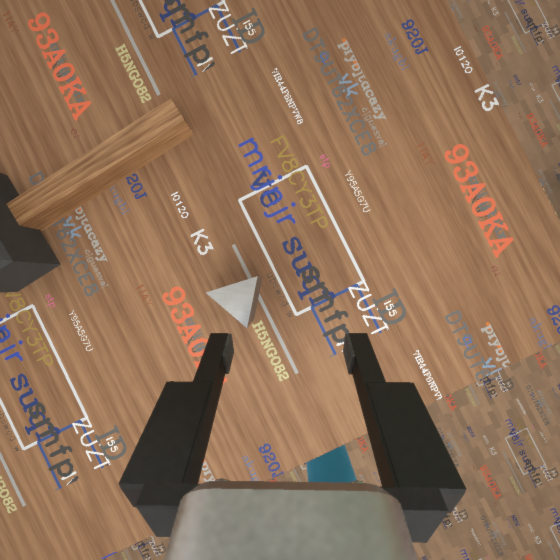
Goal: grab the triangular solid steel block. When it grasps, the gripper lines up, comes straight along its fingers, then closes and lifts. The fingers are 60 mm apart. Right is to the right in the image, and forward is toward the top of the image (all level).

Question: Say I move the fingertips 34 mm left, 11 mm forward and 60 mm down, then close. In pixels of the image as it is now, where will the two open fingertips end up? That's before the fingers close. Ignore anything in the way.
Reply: (205, 309) and (283, 309)

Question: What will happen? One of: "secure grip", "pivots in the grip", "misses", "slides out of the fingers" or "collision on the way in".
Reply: slides out of the fingers
